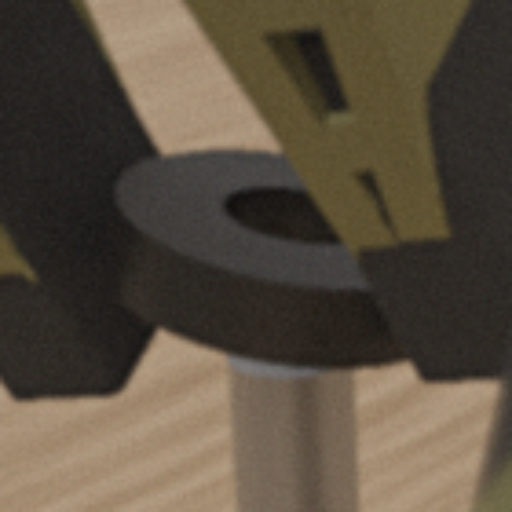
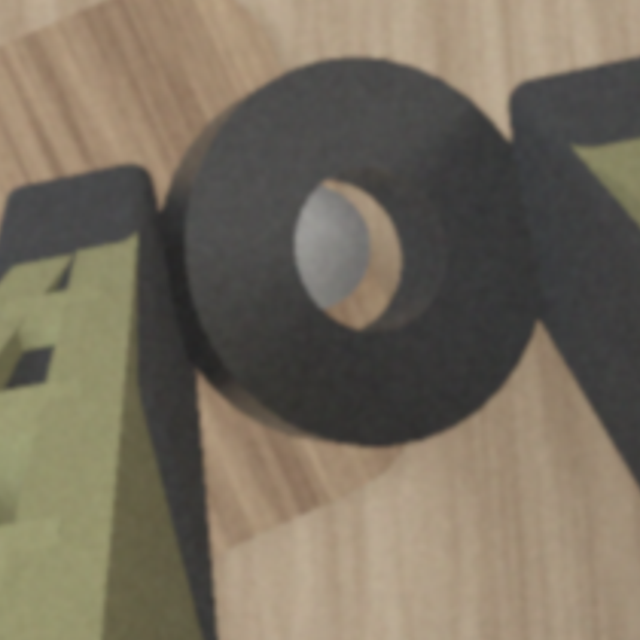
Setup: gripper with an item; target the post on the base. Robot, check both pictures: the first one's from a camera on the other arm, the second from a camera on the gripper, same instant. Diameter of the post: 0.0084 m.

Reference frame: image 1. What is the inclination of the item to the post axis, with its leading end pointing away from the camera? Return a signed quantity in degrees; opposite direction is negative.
5

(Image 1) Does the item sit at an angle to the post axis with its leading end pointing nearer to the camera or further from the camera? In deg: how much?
5° further

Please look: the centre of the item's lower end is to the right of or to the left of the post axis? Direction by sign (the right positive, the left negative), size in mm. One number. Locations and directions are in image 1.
-0.2

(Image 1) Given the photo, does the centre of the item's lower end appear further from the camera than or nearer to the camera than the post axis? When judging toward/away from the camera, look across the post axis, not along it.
nearer

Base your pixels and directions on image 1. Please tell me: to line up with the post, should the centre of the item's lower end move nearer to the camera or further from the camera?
further

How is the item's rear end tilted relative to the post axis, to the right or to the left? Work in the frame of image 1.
right

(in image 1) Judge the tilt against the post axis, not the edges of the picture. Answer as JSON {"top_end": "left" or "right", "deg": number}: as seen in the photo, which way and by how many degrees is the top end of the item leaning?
{"top_end": "right", "deg": 11}
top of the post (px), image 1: (291, 355)
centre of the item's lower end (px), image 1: (284, 294)
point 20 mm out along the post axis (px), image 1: (277, 55)
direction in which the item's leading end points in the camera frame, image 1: [-0.21, 0.90, 0.39]
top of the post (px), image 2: (308, 247)
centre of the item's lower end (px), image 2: (330, 257)
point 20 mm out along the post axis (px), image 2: (400, 234)
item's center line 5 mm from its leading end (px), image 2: (367, 249)
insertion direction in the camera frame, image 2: [-0.03, 0.05, 1.00]
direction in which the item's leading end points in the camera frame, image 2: [-0.23, 0.11, 0.97]
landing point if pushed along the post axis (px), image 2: (313, 258)
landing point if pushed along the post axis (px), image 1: (287, 359)
